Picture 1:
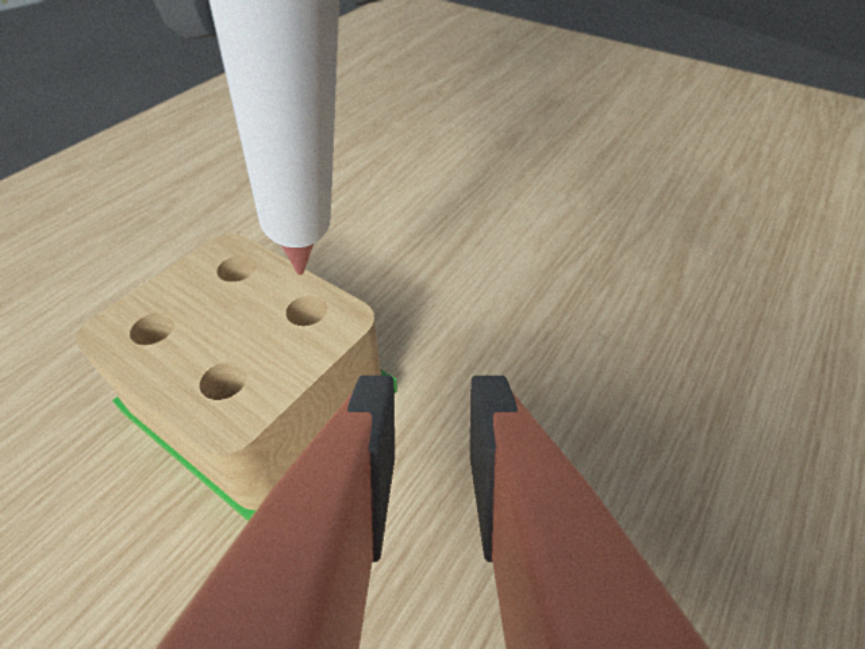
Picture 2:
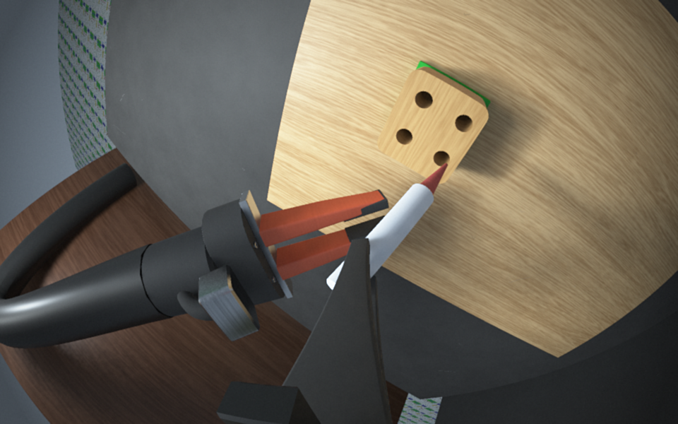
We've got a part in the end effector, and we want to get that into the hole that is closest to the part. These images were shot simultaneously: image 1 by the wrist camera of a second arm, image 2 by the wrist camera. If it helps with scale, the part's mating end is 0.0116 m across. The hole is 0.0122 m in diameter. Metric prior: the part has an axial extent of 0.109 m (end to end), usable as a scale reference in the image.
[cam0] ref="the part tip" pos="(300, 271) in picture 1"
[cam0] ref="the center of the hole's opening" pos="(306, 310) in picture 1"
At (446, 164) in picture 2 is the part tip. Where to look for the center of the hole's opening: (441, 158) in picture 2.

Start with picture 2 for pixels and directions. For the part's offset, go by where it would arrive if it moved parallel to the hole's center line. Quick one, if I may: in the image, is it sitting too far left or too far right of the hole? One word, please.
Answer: right
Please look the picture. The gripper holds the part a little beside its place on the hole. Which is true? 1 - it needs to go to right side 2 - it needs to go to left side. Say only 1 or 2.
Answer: 2
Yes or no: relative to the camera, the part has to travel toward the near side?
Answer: No
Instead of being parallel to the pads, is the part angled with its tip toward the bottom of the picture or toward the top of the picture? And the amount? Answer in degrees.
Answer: Up, 19°
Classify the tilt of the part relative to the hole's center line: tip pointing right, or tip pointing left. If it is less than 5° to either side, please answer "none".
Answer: Right
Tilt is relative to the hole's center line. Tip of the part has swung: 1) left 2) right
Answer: 2
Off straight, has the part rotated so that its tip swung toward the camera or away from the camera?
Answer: Toward the camera
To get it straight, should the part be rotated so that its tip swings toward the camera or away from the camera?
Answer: Away from the camera
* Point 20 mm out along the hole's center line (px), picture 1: (293, 259)
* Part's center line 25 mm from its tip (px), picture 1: (296, 230)
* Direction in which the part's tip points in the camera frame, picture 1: [-0.20, 0.29, 0.94]
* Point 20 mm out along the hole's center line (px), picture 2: (438, 170)
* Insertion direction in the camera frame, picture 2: [0.41, -0.54, 0.73]
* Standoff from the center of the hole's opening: 11.7 mm
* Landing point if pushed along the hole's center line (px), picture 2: (447, 158)
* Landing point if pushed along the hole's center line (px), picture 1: (307, 299)
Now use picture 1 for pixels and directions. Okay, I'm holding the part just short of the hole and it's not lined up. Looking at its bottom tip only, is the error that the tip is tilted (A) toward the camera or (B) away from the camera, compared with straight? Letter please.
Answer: B
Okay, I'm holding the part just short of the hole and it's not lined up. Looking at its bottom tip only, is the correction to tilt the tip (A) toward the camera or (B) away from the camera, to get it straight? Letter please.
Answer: A
